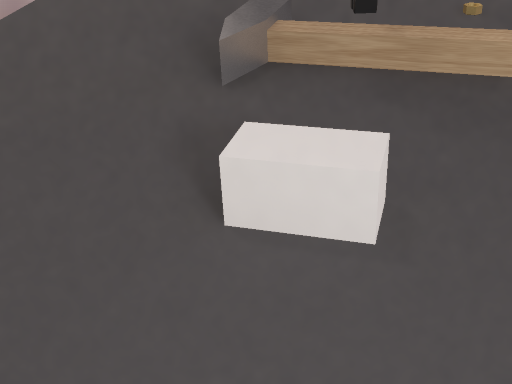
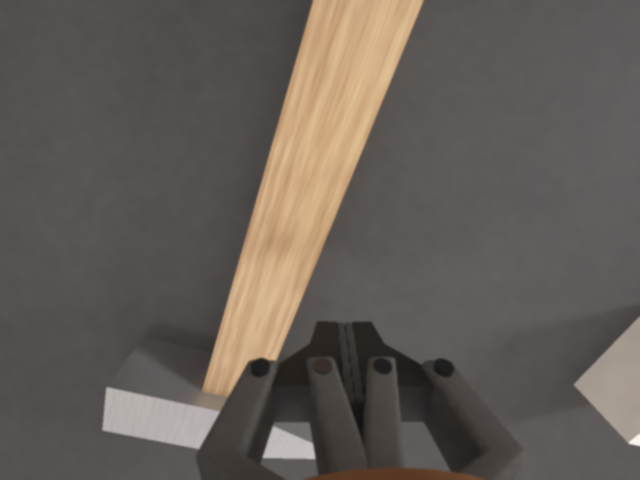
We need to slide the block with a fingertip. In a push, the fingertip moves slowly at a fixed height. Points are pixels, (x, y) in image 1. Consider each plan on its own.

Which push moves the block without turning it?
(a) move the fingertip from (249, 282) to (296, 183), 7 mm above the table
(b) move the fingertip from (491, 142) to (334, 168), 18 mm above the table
(b)
